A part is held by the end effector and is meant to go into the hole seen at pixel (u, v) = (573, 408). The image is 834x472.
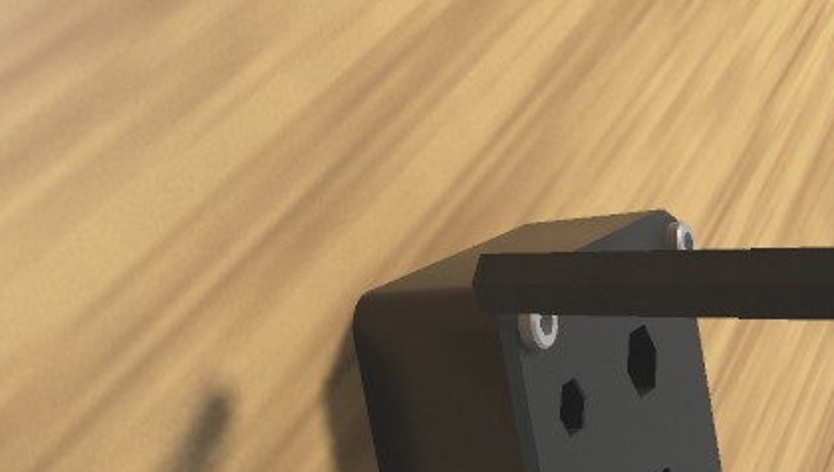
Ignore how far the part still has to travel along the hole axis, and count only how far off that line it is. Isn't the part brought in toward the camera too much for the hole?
Yes
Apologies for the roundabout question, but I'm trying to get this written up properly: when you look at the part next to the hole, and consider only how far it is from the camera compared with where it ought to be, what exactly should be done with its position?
Move it farther from the camera
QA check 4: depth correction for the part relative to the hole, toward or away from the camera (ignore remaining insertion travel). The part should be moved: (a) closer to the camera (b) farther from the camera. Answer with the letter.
b
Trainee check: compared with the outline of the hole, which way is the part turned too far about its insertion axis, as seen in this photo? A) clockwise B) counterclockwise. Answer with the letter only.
A
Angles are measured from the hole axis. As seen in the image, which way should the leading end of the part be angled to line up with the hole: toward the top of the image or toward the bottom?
bottom
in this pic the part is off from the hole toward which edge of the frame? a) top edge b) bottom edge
a
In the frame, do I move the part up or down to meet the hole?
down
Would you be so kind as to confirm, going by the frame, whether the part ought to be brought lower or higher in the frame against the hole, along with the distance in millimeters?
Lower, 15 mm
